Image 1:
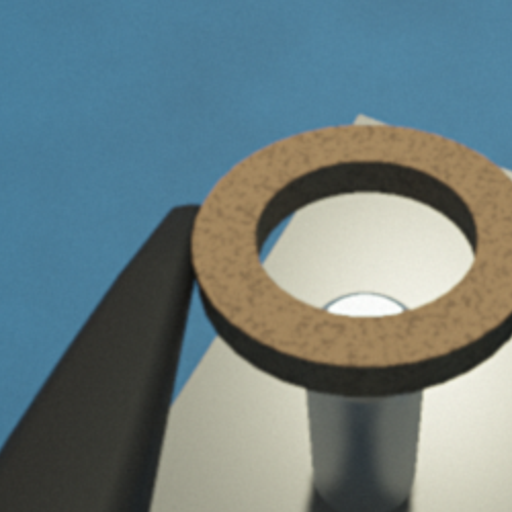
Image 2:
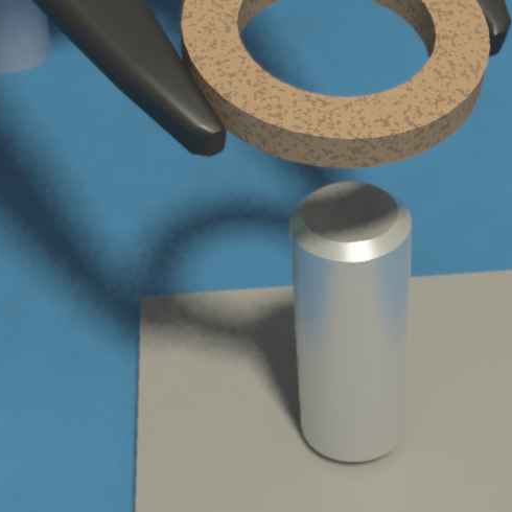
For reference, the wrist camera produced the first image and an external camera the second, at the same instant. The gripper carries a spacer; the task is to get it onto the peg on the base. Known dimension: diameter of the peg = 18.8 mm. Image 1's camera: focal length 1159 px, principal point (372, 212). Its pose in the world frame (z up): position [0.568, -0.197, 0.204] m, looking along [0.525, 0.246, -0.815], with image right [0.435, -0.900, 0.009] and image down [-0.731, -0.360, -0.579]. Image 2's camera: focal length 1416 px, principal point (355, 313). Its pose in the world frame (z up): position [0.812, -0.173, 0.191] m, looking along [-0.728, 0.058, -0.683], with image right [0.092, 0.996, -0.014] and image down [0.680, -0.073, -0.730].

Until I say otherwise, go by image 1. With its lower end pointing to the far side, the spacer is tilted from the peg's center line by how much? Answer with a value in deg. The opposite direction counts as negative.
-12
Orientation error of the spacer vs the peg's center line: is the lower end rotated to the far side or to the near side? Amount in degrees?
12 degrees to the near side
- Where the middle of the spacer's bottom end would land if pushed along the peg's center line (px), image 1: (365, 361)
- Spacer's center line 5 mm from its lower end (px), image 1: (366, 237)
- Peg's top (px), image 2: (350, 211)
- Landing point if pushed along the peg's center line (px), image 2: (337, 199)
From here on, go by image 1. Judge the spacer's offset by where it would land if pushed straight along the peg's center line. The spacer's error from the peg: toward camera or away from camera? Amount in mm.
Toward camera, 3.7 mm.
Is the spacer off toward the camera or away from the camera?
toward the camera
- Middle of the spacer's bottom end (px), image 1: (366, 265)
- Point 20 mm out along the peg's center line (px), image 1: (365, 265)
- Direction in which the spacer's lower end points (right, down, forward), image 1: [0.00, 0.74, 0.68]
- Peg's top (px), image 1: (365, 338)
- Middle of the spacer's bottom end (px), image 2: (333, 57)
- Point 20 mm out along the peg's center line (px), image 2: (347, 102)
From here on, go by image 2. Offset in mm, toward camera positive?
-3.1 mm
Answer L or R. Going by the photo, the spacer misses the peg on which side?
L
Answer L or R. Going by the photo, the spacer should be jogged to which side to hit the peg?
R
